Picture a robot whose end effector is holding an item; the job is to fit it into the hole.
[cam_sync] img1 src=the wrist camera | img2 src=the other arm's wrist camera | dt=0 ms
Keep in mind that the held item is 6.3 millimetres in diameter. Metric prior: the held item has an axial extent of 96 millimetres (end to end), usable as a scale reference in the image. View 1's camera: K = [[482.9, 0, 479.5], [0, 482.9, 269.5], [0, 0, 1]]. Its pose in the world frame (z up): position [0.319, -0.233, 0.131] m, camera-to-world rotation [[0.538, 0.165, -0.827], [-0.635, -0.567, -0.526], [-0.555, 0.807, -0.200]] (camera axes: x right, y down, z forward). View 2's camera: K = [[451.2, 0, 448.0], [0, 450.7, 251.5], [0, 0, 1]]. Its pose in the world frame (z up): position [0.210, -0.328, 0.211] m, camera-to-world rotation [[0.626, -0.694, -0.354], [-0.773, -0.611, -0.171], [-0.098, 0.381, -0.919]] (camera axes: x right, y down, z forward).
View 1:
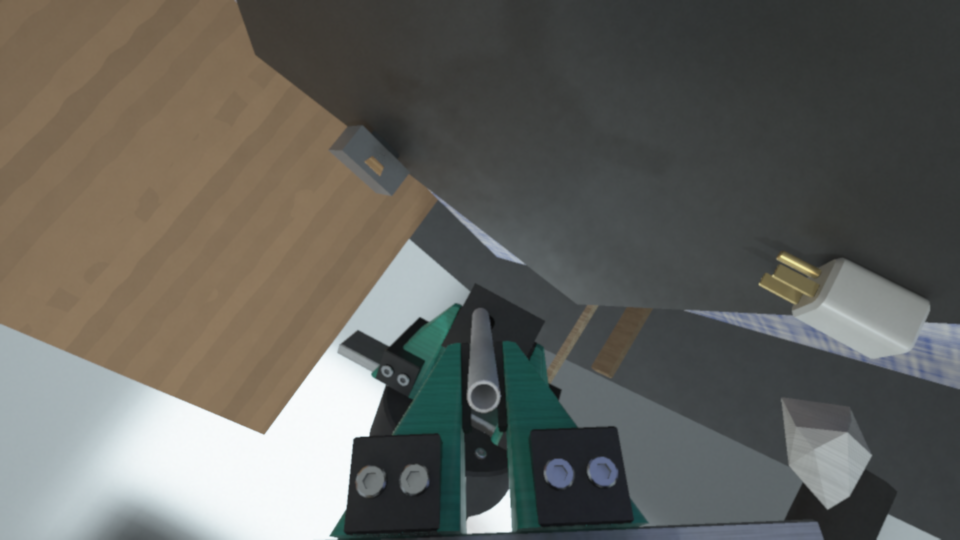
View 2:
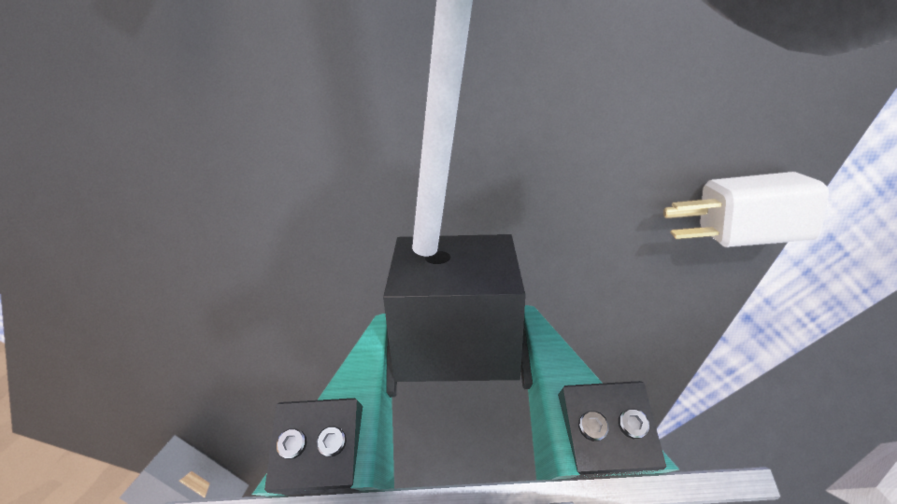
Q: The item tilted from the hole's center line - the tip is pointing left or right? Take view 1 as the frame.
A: left
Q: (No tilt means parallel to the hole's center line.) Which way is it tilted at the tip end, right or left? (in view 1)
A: left
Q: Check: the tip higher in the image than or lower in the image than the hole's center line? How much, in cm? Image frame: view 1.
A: higher, 0.26 cm
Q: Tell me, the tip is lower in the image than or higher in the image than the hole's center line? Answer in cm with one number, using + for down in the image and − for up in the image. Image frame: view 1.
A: -0.26
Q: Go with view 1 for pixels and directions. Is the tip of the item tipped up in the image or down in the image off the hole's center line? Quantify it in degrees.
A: up, 11°
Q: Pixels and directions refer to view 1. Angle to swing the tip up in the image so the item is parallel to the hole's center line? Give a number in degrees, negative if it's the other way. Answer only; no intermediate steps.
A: -11
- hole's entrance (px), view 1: (486, 322)
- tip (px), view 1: (480, 316)
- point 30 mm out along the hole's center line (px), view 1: (481, 321)
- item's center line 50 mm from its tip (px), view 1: (481, 344)
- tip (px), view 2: (424, 248)
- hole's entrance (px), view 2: (437, 257)
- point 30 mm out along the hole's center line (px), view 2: (431, 139)
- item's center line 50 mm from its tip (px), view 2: (450, 34)
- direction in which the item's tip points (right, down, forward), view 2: [-0.13, 0.78, 0.61]
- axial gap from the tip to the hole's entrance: 0.21 cm
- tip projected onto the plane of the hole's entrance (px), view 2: (425, 255)
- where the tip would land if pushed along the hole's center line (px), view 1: (481, 316)
